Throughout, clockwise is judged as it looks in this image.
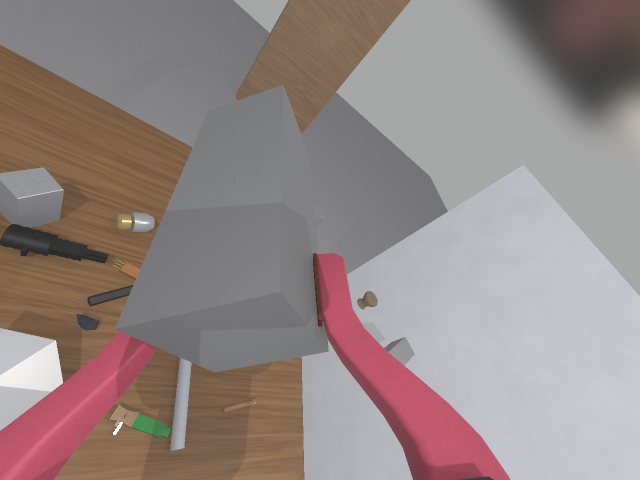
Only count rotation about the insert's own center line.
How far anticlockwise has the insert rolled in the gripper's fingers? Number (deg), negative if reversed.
17

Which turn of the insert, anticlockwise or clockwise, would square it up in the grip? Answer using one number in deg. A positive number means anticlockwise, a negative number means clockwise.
-17
